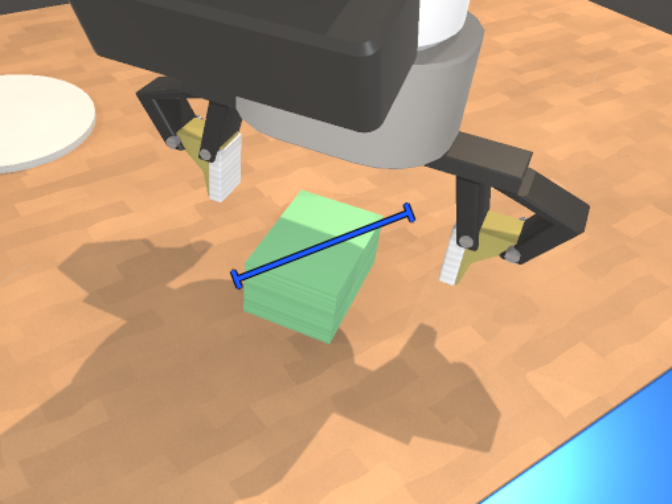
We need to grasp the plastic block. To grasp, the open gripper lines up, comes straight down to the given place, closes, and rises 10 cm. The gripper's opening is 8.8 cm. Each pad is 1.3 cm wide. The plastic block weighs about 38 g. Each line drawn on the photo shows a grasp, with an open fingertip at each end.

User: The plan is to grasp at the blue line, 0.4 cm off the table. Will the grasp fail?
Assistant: Yes.
